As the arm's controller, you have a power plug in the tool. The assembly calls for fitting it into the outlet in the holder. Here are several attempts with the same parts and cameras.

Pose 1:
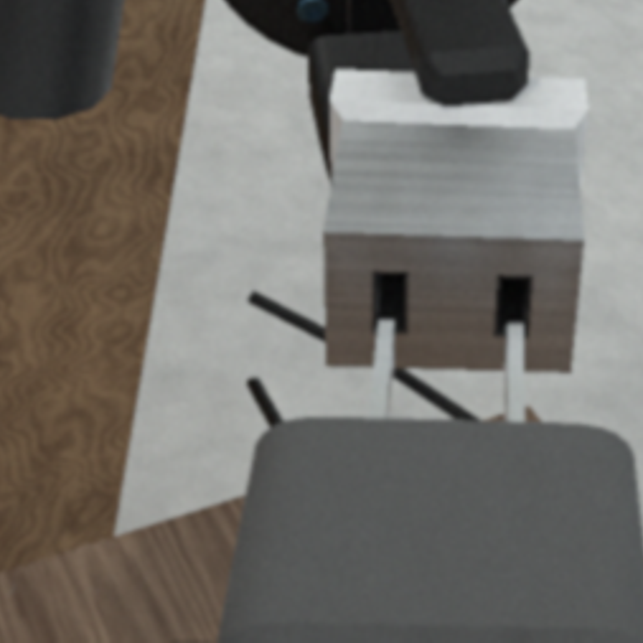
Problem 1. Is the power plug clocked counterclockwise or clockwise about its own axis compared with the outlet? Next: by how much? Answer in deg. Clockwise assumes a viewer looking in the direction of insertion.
0 deg

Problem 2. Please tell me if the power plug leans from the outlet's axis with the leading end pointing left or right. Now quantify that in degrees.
0 deg

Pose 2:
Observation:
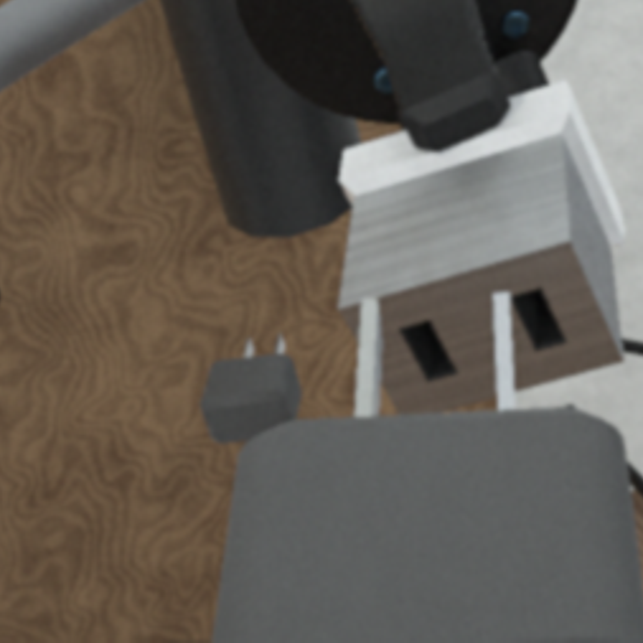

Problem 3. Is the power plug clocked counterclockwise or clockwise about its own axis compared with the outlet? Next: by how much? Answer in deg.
19 deg clockwise

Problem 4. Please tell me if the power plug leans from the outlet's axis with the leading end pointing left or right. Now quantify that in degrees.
2 deg left

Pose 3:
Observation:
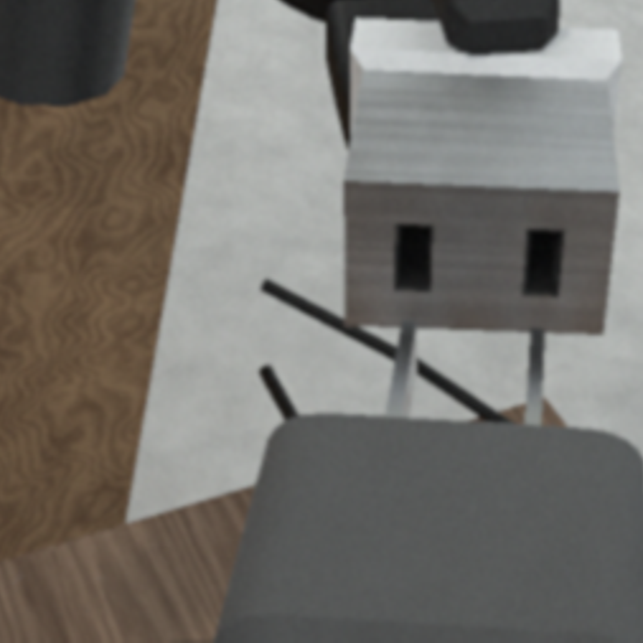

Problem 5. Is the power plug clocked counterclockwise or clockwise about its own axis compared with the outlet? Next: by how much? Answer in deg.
1 deg counterclockwise

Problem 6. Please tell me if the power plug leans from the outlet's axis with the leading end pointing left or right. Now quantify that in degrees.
3 deg right

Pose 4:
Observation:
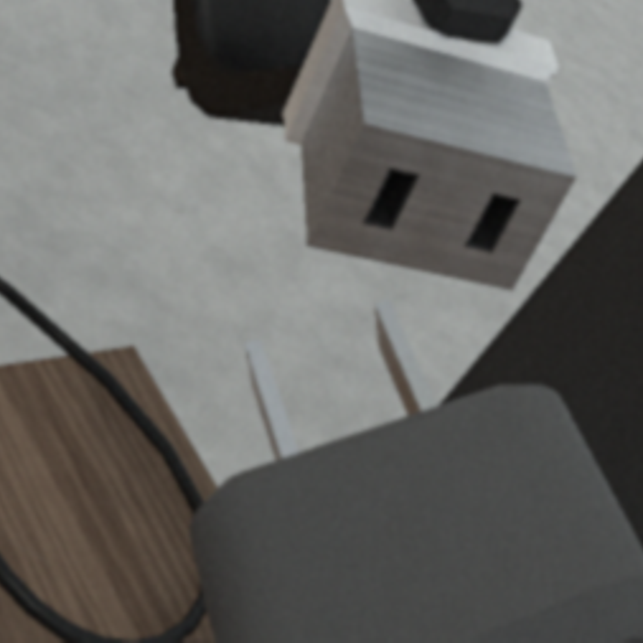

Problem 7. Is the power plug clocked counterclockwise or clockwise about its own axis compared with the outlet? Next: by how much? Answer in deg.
25 deg counterclockwise

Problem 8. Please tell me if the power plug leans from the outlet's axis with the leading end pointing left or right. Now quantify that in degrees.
13 deg left

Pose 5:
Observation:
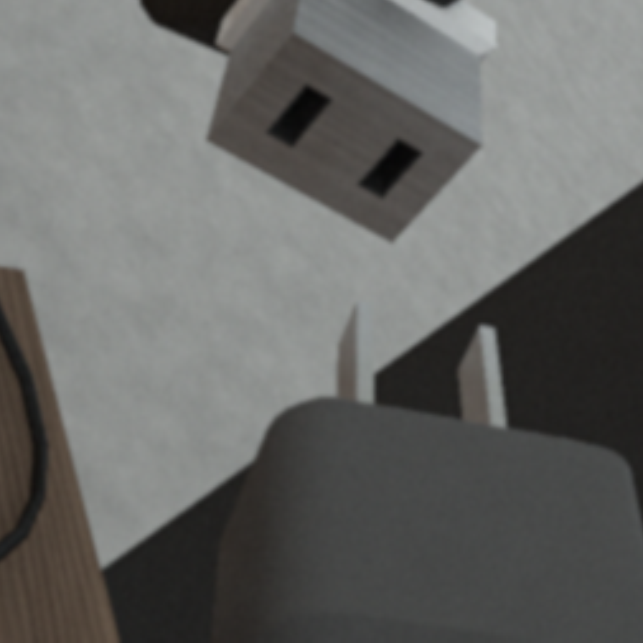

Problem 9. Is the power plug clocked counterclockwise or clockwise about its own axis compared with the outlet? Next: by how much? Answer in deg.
17 deg counterclockwise

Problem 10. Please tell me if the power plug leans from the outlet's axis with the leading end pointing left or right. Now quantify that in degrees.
4 deg left

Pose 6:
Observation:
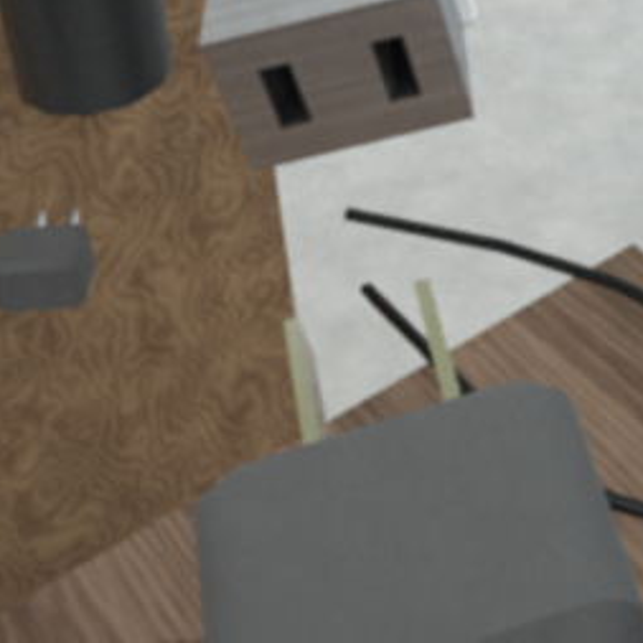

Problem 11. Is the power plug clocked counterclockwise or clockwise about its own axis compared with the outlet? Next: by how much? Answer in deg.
3 deg clockwise

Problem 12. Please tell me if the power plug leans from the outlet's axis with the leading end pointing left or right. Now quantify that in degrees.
9 deg left

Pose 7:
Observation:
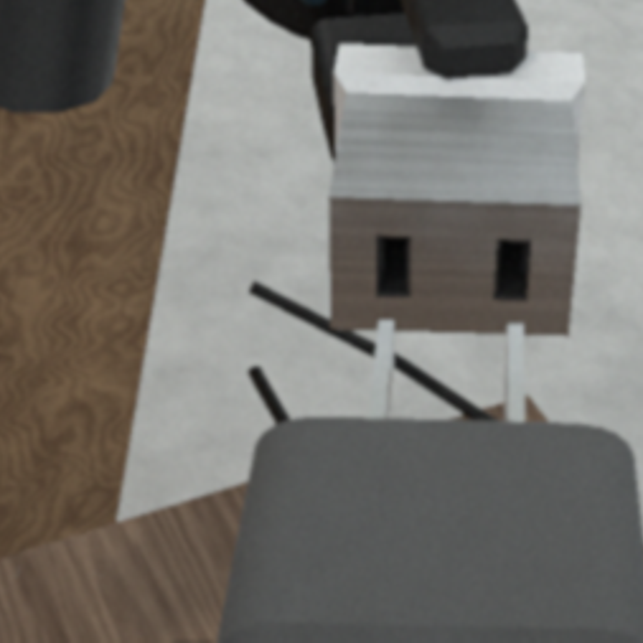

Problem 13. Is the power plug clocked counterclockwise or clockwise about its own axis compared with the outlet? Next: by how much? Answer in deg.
0 deg

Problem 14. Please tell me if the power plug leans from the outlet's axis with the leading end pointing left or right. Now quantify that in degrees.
0 deg

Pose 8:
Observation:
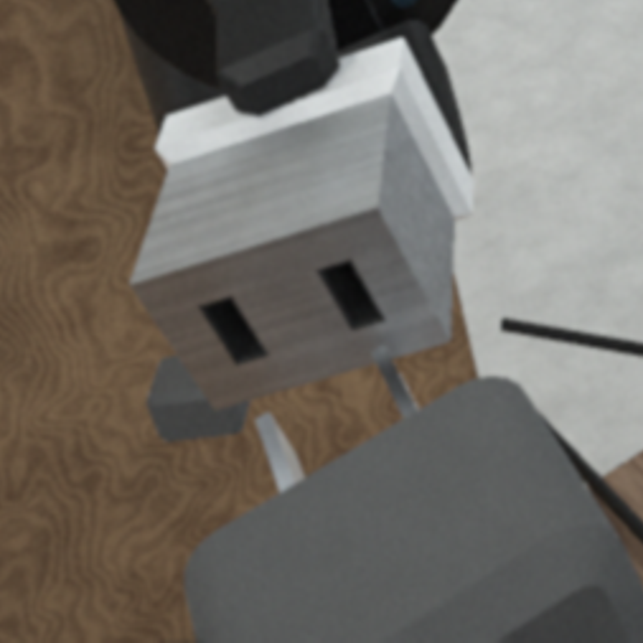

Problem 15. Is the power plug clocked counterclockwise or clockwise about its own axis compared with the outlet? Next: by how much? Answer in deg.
1 deg clockwise

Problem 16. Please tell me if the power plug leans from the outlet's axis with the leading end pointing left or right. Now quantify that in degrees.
19 deg left
